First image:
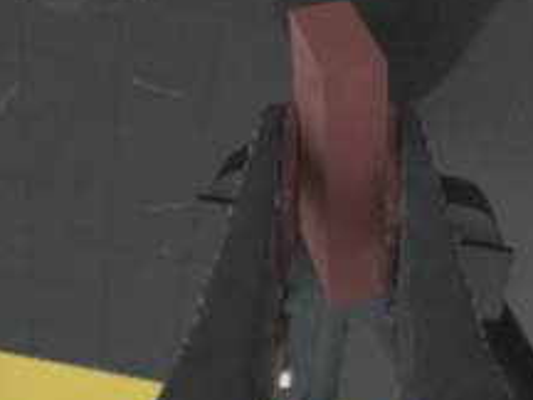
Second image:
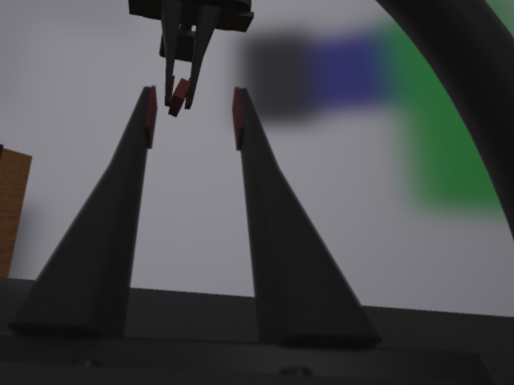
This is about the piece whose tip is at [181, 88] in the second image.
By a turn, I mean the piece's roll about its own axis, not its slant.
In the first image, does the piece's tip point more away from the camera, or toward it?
Away

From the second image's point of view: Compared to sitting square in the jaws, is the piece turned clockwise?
Yes

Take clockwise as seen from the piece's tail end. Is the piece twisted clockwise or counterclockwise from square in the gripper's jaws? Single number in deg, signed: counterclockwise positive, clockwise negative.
17

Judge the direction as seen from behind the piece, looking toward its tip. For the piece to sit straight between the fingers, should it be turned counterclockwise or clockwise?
Clockwise
